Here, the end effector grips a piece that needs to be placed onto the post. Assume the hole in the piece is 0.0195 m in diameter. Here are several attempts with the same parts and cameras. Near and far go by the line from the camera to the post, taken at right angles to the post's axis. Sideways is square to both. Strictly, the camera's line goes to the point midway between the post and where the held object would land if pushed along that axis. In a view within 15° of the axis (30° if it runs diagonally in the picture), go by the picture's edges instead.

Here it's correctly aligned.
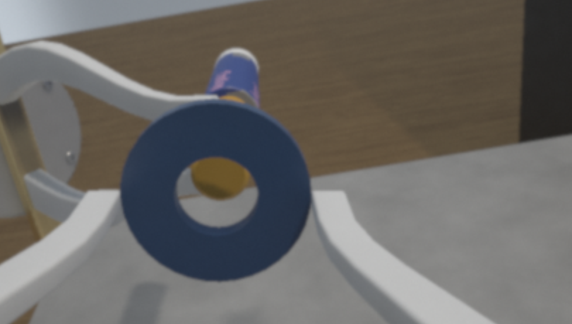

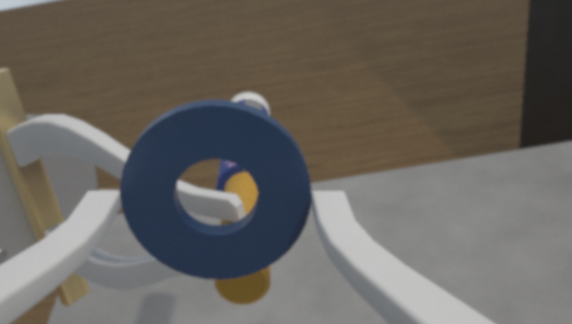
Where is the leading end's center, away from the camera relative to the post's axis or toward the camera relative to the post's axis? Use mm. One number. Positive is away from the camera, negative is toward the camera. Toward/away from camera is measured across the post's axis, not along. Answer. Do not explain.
-30.6
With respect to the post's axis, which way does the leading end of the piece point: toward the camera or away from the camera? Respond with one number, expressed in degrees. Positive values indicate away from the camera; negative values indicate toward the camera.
0
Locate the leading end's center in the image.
(217, 189)
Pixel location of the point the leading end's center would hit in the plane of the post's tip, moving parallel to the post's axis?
(219, 178)
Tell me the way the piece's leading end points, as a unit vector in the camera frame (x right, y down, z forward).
[-0.02, -0.40, 0.91]
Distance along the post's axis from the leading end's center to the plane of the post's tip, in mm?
6.8 mm

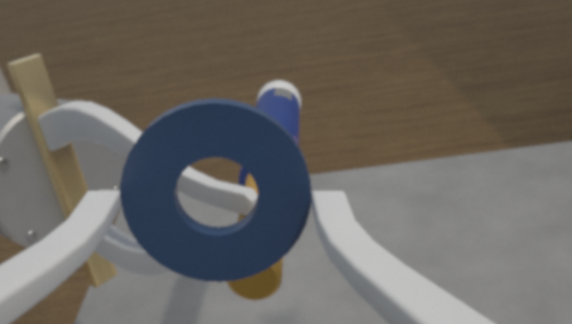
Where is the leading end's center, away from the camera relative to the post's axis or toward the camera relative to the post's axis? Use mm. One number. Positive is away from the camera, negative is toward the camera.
-28.2
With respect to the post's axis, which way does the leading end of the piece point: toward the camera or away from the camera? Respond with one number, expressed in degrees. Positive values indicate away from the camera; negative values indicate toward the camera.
+6
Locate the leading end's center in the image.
(217, 189)
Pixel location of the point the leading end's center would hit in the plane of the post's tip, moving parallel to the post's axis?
(221, 177)
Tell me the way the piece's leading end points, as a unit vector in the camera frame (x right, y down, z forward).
[-0.02, -0.35, 0.94]
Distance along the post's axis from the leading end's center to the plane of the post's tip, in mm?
6.9 mm

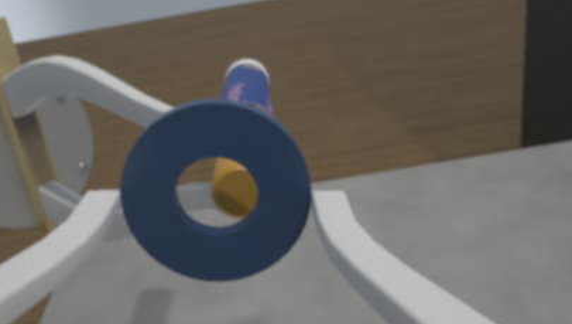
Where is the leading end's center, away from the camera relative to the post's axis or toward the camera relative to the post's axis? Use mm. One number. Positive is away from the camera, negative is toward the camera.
-4.6
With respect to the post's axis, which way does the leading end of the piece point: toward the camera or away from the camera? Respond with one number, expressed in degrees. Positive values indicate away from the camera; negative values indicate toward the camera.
0
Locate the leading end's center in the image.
(217, 189)
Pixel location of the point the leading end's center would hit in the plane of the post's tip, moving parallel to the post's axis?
(220, 174)
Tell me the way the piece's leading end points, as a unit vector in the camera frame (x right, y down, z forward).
[-0.02, -0.35, 0.94]
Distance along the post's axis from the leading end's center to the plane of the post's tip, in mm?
11.3 mm

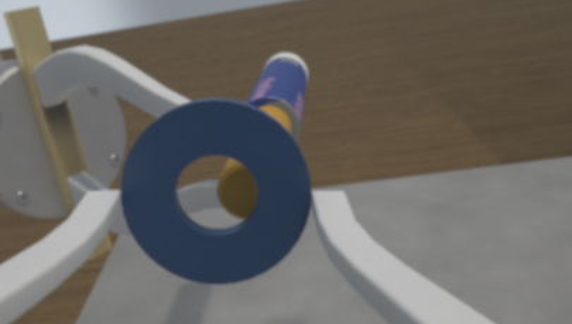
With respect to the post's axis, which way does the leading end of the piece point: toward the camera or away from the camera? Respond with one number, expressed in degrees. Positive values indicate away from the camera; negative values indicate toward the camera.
+7
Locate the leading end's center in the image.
(217, 190)
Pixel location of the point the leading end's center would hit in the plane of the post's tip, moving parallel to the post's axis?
(219, 185)
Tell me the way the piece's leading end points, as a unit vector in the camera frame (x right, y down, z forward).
[-0.01, -0.26, 0.96]
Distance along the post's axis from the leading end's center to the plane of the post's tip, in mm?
3.2 mm

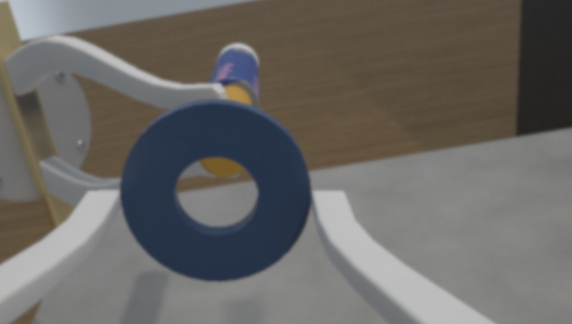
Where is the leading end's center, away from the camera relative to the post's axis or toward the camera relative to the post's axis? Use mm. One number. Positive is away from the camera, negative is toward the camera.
-0.2
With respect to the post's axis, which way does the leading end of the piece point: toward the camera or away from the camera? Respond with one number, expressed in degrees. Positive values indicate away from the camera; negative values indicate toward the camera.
0
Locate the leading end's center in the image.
(217, 189)
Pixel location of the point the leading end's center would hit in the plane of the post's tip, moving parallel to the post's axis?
(223, 153)
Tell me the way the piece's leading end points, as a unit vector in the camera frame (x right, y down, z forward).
[-0.02, -0.35, 0.94]
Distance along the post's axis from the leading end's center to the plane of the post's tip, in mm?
29.4 mm

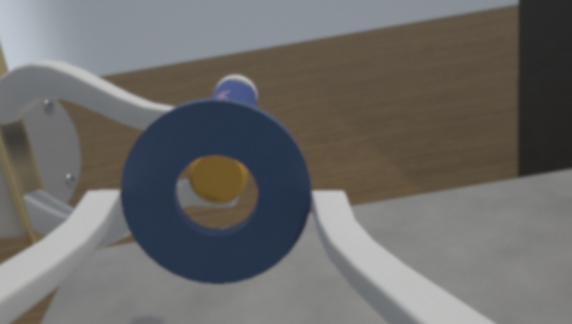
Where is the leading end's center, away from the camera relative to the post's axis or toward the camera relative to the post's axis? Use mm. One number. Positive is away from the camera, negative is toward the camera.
-0.2
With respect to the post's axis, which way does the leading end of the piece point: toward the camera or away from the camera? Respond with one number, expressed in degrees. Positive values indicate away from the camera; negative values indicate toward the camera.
0
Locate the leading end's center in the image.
(217, 190)
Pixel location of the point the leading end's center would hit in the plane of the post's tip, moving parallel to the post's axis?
(220, 177)
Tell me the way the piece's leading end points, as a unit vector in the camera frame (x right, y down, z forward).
[-0.02, -0.27, 0.96]
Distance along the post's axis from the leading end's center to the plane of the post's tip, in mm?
12.0 mm

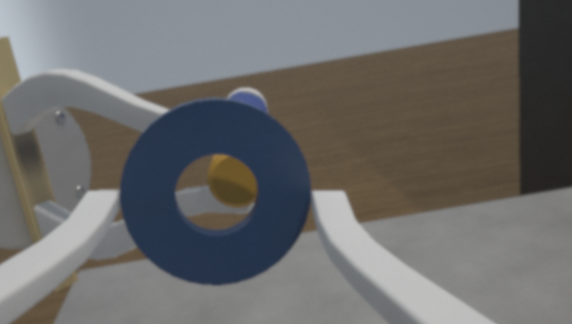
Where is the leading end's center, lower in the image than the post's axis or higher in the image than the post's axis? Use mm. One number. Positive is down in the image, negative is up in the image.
+0.2
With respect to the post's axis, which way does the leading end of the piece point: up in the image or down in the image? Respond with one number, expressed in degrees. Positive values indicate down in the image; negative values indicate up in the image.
+1
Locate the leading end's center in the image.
(216, 190)
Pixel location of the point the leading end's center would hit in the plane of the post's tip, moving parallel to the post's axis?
(218, 181)
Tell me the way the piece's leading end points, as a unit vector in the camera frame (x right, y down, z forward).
[-0.12, -0.23, 0.97]
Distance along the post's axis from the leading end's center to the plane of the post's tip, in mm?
Unclear when looking along the axis: probably 0 to 15 mm. A side view would settle it.
